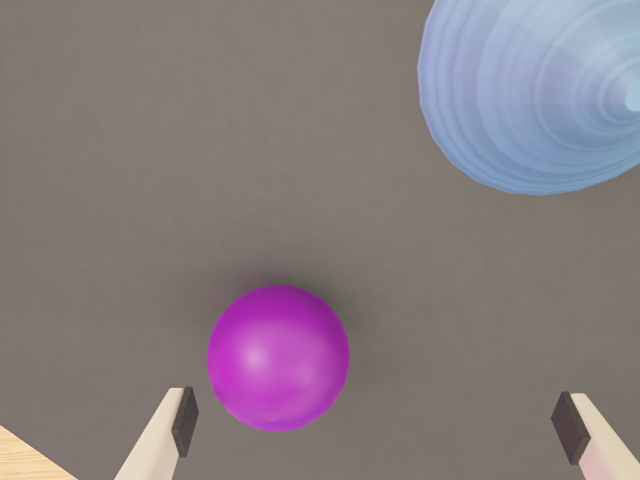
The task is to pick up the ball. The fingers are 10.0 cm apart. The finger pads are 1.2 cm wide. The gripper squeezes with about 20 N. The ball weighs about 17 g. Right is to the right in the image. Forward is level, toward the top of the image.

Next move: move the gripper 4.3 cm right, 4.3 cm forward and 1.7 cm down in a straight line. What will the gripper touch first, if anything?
The ball
